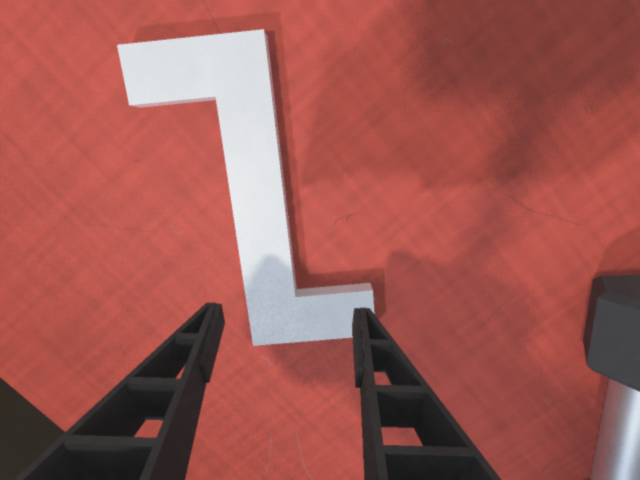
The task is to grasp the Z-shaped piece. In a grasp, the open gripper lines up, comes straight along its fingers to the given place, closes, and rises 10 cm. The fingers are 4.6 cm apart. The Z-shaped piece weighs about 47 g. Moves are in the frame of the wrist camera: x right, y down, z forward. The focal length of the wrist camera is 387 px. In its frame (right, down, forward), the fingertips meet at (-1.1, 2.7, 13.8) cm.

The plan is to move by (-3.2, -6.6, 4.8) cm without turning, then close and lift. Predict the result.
A finger hits the Z-shaped piece on the way in.

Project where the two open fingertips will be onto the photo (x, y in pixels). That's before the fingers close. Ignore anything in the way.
(182, 155) and (277, 159)

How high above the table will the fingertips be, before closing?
-0.7 cm

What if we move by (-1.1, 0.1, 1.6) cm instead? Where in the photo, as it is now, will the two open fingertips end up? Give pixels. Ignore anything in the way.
(204, 308) and (320, 311)

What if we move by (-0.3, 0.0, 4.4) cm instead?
(240, 294) and (337, 297)
